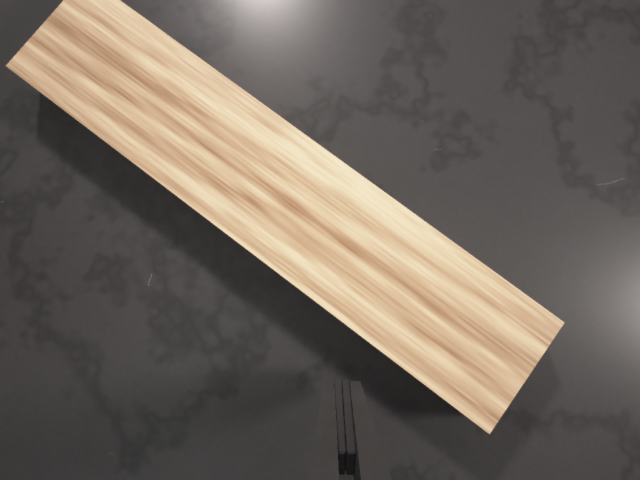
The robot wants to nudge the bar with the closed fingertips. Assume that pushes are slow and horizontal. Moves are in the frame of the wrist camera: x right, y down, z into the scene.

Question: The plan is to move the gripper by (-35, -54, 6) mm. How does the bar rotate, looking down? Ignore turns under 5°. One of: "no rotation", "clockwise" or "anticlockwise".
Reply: no rotation

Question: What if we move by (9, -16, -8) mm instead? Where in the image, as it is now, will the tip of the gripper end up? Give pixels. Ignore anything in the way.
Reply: (373, 347)

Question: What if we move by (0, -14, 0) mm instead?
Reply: (341, 346)
